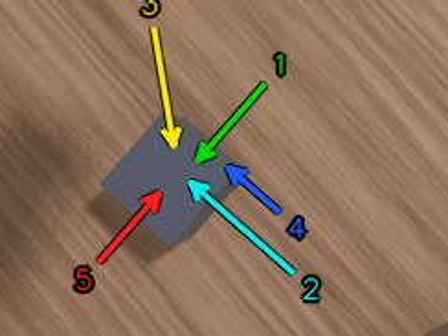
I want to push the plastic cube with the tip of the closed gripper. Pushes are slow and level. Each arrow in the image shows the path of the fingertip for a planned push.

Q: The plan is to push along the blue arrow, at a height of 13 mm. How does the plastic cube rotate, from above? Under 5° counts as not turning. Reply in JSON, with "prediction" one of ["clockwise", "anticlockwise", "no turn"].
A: {"prediction": "anticlockwise"}
